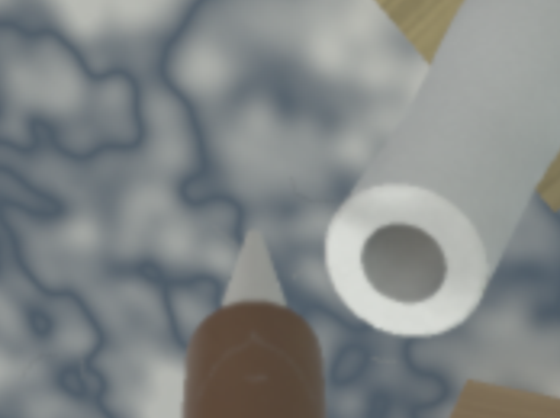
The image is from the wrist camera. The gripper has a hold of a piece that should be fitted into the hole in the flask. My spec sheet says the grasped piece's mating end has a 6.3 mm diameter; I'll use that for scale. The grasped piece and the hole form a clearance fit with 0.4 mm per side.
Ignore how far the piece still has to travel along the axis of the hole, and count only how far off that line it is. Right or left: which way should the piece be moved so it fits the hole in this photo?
right
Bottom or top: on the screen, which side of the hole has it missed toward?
top
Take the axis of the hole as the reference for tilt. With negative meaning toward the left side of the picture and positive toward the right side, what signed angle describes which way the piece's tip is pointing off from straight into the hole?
-18°
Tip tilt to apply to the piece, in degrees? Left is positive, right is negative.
-18°
